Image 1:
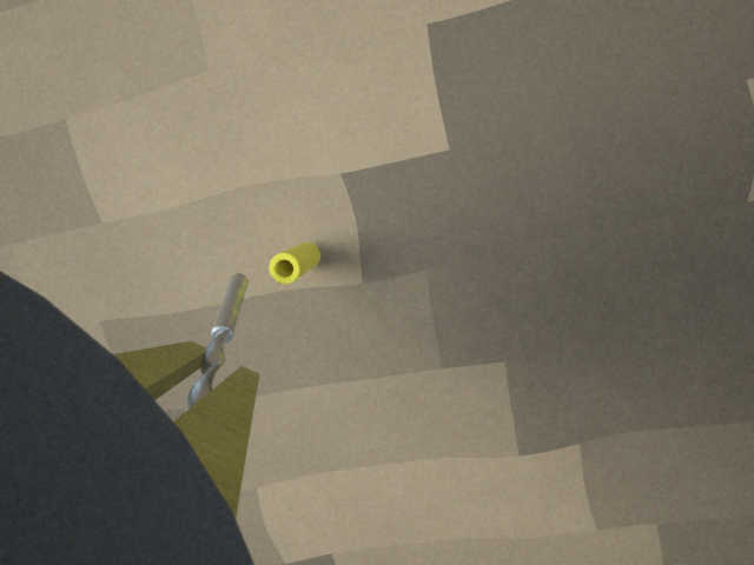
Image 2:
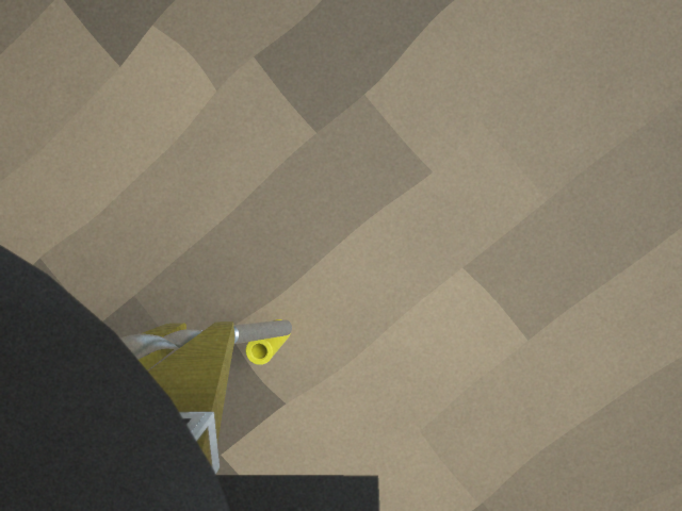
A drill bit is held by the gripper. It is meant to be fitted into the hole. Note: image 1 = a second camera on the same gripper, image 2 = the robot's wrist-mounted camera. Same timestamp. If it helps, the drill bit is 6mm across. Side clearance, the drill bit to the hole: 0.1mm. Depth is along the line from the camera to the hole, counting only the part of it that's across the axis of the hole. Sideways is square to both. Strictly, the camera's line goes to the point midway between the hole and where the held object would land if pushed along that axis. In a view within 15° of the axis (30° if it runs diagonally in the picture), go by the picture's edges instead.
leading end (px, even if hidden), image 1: (239, 280)
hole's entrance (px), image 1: (284, 268)
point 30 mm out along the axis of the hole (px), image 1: (251, 288)
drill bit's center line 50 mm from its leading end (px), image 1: (207, 380)
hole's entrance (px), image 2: (258, 351)
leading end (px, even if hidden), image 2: (286, 327)
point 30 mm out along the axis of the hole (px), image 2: (229, 381)
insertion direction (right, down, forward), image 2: [0.10, -0.07, 0.99]
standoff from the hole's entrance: 2.2 mm
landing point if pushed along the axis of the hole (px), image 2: (287, 326)
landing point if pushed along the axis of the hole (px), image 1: (242, 278)
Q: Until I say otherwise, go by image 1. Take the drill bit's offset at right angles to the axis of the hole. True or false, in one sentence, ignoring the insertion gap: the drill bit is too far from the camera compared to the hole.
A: True, it is too far from the camera.
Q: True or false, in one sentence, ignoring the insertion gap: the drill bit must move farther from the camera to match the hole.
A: False, it must not move farther from the camera.
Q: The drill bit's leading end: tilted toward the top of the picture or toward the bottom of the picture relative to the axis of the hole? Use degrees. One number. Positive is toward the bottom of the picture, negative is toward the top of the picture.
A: -21
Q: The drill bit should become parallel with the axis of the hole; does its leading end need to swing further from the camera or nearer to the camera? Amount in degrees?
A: nearer, 3 degrees
